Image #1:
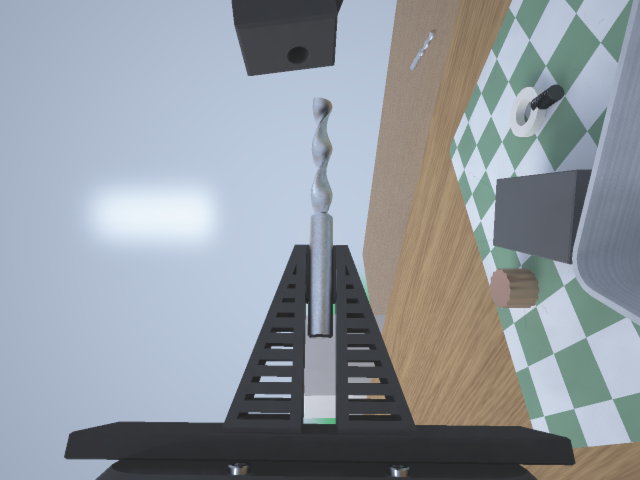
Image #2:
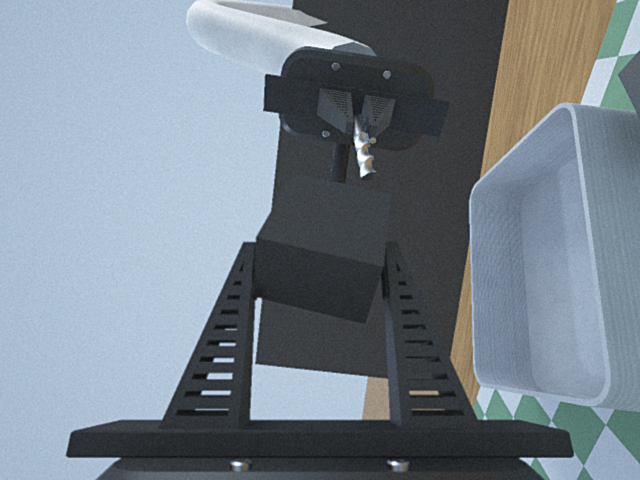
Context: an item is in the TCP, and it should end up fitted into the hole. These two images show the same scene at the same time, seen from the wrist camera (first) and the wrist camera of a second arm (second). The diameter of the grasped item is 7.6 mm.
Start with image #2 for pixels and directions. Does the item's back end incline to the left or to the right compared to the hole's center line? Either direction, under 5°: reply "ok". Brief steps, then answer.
Leading end at (369, 176)
50 mm back along its center line: (361, 138)
If it were straight, that would be at (379, 132)
The difference has a component of 15.6 px to the left
At about 1.91 px/mm, that's 15.6 / 1.91 = 8.2 mm
Its back end leans asin(8.2 / 50) = 9° that way, so its leading end points to the right
Answer: left
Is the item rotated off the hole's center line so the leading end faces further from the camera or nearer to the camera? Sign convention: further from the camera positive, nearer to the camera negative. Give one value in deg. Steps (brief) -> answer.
Leading end at (369, 176)
50 mm back along its center line: (361, 138)
If it were straight, that would be at (379, 132)
The difference has a component of 9.8 px further from the camera
At about 1.86 px/mm, that's 9.8 / 1.86 = 5.3 mm
Its back end leans asin(5.3 / 50) = 6° that way, so its leading end points nearer to the camera
Answer: -6
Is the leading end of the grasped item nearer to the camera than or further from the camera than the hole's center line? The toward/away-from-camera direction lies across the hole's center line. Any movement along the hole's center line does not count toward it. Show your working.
Image #2: leading end at (369, 176), hole at (346, 203)
Image #1: leading end at (322, 101), hole at (298, 55)
Let g be the gap along the axis, d the offset away from image #2's camera, and s the offset to the right in image #2
s ≈ 6.4 mm
In image #2 it looks 13.5 mm out along the axis: 0.54 g - 0.84 d + 0.04 s = 13.5
In image #1 it looks 16.9 mm out along the axis: 0.74 g - 0.67 d + 0.04 s = 16.9
Solving: g = 19.7 mm, d = -3.1 mm
Answer: nearer
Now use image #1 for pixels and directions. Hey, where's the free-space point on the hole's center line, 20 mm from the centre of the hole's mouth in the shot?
(305, 99)
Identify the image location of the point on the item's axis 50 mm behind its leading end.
(321, 220)
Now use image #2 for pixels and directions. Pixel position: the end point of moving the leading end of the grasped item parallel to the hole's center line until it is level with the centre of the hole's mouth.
(364, 200)
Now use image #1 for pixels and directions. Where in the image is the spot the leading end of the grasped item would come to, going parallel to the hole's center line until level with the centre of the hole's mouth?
(314, 59)
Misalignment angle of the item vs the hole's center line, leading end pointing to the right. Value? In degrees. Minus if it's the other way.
+9
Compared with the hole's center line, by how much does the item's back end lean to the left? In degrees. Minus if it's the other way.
+9
